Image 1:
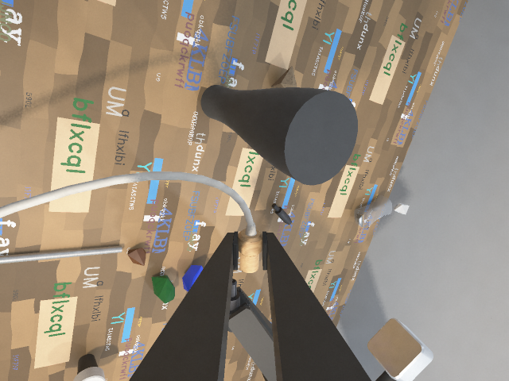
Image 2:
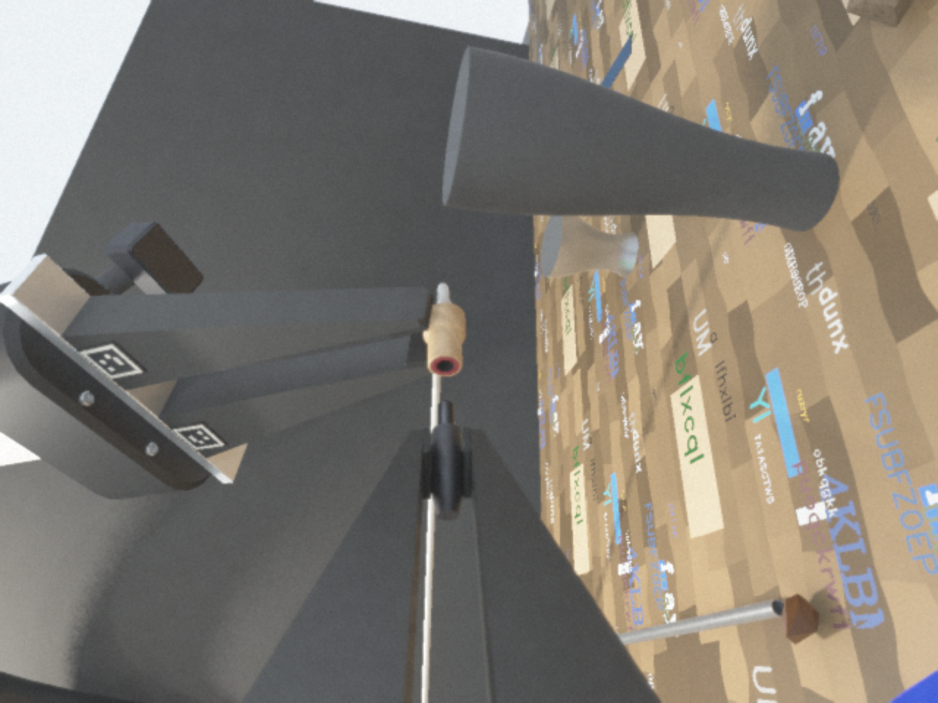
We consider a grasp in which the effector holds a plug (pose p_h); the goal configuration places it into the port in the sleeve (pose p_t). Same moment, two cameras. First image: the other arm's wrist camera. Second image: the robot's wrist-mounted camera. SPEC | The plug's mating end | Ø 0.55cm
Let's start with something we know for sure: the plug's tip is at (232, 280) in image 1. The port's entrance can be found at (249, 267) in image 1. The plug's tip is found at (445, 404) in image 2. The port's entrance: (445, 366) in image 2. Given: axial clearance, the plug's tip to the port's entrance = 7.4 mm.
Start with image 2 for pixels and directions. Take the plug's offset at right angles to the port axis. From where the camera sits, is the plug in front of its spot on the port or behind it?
behind

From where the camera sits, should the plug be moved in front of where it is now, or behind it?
in front

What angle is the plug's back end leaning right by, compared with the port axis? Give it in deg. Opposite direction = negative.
0
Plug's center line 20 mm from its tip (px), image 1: (232, 306)
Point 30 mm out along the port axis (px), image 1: (247, 305)
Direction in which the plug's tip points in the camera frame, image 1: [0.04, -0.90, -0.43]
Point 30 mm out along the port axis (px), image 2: (446, 445)
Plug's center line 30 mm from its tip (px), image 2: (447, 485)
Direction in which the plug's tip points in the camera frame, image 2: [-0.04, -0.73, 0.68]
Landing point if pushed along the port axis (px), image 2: (445, 386)
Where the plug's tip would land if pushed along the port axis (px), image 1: (232, 270)

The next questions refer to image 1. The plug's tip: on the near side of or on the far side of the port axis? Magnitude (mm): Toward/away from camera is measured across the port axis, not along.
Near side, 3 mm

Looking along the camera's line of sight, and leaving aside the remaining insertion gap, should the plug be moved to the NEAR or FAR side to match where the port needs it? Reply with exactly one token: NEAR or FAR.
FAR

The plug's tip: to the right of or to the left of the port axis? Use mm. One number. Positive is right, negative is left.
-10

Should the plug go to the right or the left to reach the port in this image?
The right
